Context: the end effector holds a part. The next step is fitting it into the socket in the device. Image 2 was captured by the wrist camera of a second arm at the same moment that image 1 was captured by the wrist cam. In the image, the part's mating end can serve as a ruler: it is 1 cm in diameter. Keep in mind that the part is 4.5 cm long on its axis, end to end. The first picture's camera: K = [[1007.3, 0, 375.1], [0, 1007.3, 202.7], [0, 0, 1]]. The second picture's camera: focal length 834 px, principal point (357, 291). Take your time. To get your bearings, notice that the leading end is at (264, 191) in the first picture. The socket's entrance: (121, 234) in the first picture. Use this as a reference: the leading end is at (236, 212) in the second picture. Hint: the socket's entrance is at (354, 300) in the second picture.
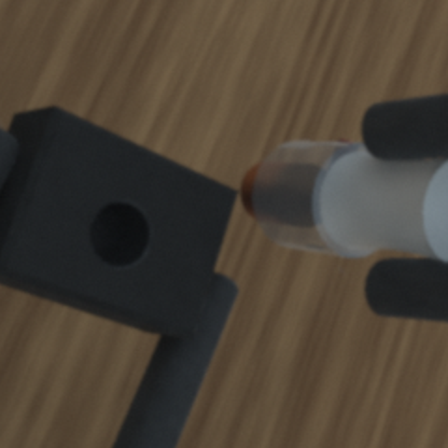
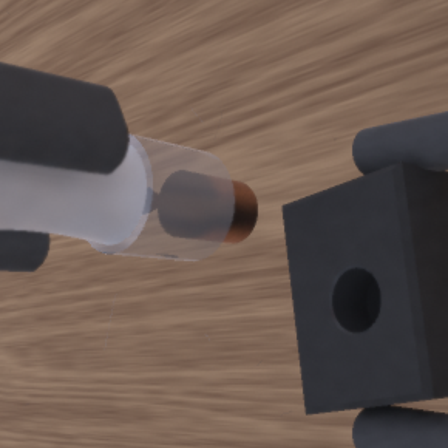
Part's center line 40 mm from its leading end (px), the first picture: (436, 208)
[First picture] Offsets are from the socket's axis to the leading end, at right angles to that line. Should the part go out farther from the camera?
No
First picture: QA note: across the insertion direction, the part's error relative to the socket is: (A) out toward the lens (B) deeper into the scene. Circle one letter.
B
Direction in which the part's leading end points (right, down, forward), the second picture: [0.60, 0.04, 0.80]
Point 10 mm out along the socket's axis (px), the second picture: (309, 299)
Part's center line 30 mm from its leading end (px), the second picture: (73, 186)
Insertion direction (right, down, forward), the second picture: [0.66, 0.02, 0.75]
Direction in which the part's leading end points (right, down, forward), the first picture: [-0.66, -0.06, 0.75]
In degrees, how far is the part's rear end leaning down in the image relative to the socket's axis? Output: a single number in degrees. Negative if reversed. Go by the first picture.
5
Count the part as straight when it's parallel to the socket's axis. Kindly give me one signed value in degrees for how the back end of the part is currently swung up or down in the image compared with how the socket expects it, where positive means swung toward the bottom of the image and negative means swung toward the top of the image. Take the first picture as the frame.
+5°
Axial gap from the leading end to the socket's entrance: 10.5 mm
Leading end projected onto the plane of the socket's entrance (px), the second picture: (284, 218)
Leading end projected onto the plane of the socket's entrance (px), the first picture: (227, 193)
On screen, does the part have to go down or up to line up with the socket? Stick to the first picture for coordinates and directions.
Down
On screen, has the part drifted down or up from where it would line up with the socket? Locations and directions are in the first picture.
Up
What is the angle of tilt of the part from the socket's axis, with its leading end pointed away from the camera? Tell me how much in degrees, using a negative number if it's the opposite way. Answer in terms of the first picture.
2
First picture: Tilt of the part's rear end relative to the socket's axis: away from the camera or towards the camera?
Towards
